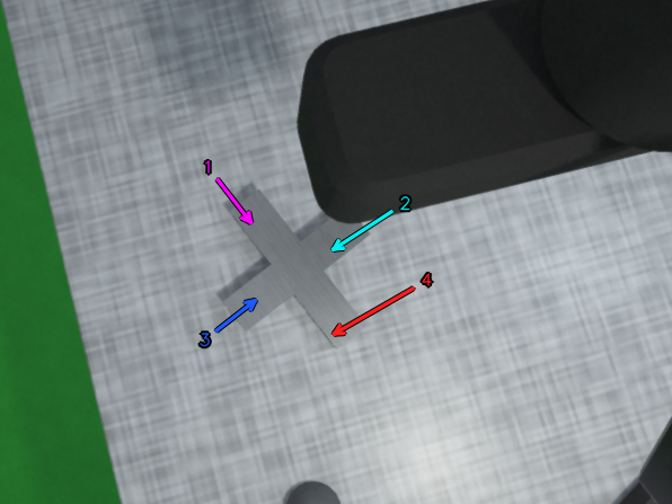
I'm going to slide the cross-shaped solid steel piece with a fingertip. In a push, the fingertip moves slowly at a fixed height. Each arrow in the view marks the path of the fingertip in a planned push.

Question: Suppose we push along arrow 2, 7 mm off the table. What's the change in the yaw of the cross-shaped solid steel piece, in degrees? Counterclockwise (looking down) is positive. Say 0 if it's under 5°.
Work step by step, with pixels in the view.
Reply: The push goes from [391, 211] to [333, 249].
In the view, it goes mostly left.
The center of mass is at [297, 268].
The push's line passes through the center of mass.
Pushing left, through the center of mass, slides it with almost no turn.
Answer: 0
